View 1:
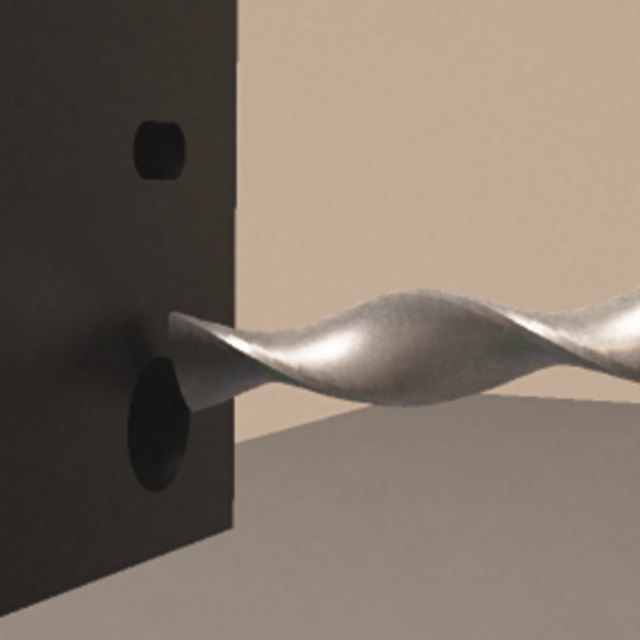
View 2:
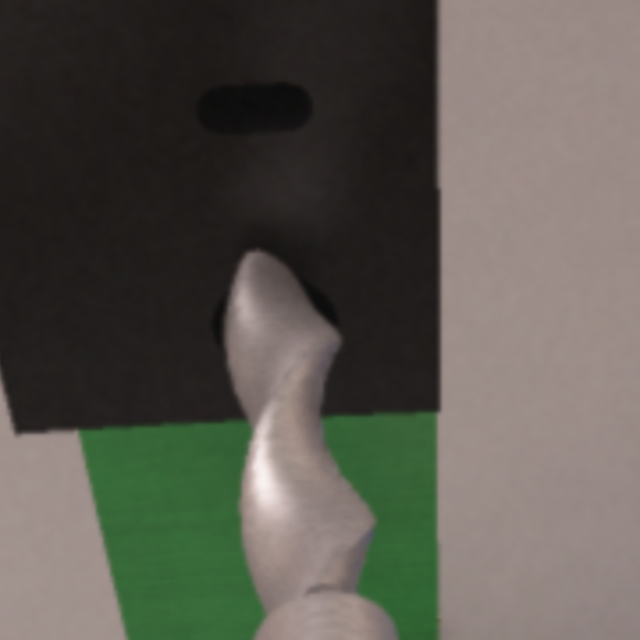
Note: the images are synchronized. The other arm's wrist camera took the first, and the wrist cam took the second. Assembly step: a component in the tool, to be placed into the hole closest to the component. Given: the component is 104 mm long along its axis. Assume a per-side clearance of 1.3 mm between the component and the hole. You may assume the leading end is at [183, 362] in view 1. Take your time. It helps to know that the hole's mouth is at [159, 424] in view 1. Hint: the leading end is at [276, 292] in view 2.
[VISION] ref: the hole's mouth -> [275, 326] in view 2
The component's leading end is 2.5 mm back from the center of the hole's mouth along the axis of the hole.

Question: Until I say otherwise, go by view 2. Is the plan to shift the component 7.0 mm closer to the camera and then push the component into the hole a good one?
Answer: Not yet. That move goes the wrong way. Swing the component's rear end 5.1° left and 6.3° farther from the camera, pivoting on its leading end. Move the component 7.0 mm farther from the camera. Then push it straight in.
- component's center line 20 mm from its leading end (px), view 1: [359, 351]
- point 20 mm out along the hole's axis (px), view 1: [328, 436]
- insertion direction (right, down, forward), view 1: [-0.91, -0.07, 0.41]
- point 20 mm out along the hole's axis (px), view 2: [271, 440]
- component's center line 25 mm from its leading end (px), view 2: [293, 418]
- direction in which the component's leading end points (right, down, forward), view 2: [-0.14, -0.70, 0.70]
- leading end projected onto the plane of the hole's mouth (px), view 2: [276, 278]
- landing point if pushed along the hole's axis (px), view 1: [162, 361]

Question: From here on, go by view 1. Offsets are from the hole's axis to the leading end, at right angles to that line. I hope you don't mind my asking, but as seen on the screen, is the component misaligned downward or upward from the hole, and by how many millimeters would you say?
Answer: Upward, 7.0 mm

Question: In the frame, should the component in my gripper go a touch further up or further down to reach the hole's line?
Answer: down
